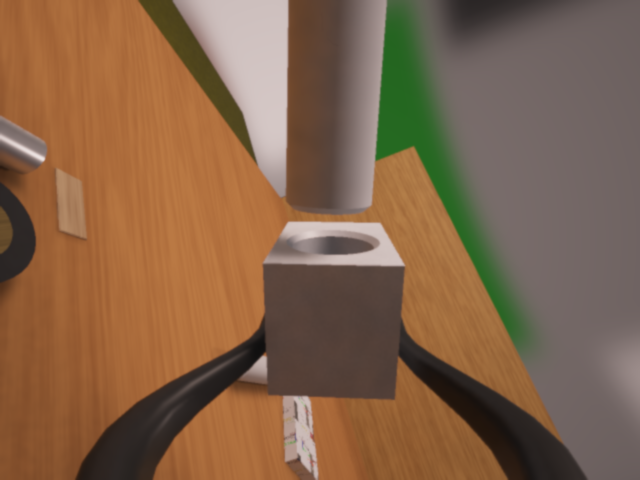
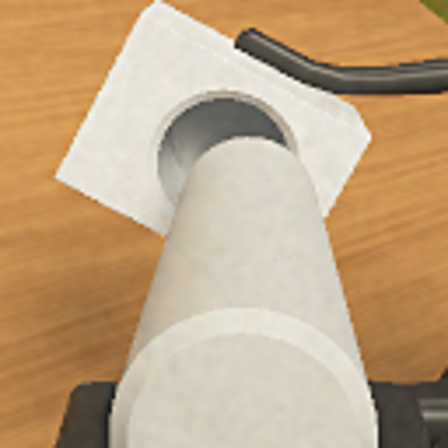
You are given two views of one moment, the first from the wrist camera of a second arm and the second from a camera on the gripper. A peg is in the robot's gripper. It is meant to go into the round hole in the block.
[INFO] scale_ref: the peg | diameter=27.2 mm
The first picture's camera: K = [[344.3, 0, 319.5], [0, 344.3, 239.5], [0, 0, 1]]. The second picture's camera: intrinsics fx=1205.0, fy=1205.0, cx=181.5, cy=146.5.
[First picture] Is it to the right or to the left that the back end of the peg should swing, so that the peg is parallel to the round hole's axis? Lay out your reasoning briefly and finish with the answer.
Tip at (328, 208)
50 mm back along its center line: (335, 33)
If it were straight, that would be at (330, 32)
The difference has a component of 5.3 px to the right
At about 3.54 px/mm, that's 5.3 / 3.54 = 1.5 mm
Its back end leans asin(1.5 / 50) = 2° that way, so its tip points to the left
=> left
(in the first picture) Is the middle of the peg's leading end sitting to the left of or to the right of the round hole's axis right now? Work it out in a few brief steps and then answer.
Tip at (328, 208), round hole at (333, 240)
Gap along the axis ≈ 12.8 mm
Pushed straight in, it lands at (327, 246)
Its miss has a component of 5.3 px to the left
Scale that way ≈ 2.95 px/mm
Offset = 5.3 / 2.95 = 1.8 mm
=> left
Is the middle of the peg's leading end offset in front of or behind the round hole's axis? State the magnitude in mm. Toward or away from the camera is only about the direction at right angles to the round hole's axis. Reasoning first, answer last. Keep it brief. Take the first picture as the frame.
Tip at (328, 208), round hole at (333, 240)
Gap along the axis ≈ 12.8 mm
Pushed straight in, it lands at (327, 246)
Its miss has a component of 5.7 px toward the viewer
Scale that way ≈ 0.81 px/mm
Offset = 5.7 / 0.81 = 7.0 mm
=> 7.0 mm in front
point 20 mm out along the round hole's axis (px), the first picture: (334, 183)
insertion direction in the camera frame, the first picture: [-0.01, 0.96, 0.26]
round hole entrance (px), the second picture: (223, 165)
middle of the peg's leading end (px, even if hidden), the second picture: (248, 202)
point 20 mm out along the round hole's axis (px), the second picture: (220, 186)
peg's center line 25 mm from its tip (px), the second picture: (248, 229)
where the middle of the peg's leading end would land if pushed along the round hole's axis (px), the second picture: (249, 188)
